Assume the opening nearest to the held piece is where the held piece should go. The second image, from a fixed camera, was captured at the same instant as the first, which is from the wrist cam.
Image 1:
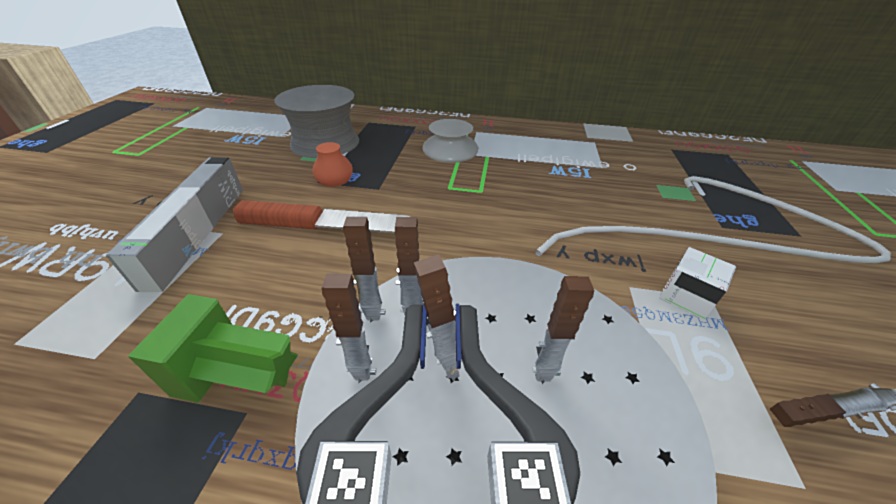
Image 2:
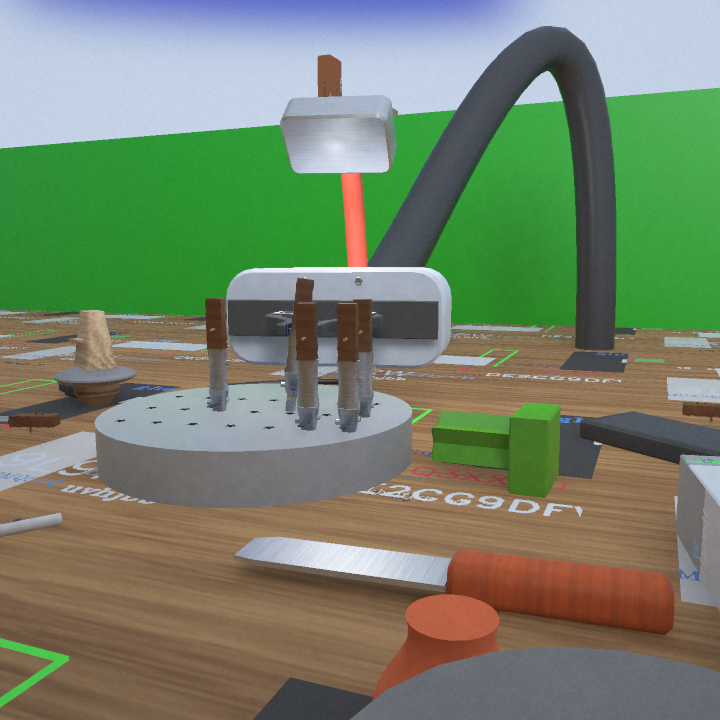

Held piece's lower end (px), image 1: (453, 375)
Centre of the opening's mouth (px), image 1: (453, 376)
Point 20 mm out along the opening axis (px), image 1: (454, 351)
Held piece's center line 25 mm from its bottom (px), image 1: (446, 344)
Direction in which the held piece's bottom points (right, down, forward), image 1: [0.11, 0.72, 0.69]
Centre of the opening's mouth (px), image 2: (289, 413)
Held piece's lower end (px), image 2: (289, 411)
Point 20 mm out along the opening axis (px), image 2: (289, 375)
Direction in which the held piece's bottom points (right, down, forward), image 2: [-0.13, 0.98, 0.14]
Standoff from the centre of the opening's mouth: 1.2 mm
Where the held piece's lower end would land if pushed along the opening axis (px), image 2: (289, 413)
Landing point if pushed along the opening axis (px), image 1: (453, 377)
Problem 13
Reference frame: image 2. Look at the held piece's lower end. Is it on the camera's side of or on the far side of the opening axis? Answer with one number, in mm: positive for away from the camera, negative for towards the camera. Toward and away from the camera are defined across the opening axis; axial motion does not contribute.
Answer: 0.1
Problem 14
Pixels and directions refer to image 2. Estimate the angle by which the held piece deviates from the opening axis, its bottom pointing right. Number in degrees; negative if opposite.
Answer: -8.0
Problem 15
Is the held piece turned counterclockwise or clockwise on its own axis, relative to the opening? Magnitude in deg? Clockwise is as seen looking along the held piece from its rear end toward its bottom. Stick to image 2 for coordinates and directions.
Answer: 19.3 degrees counterclockwise
